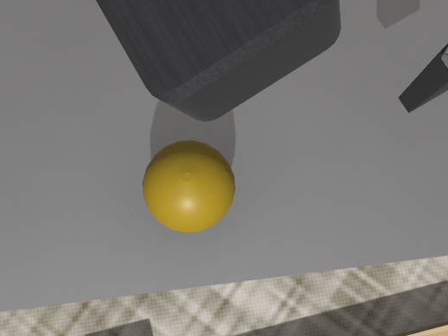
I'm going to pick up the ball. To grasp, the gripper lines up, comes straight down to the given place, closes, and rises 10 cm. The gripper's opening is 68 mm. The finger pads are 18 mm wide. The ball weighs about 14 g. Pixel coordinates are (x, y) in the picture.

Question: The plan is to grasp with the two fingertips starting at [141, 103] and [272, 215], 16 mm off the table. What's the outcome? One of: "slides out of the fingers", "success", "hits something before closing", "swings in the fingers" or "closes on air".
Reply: success
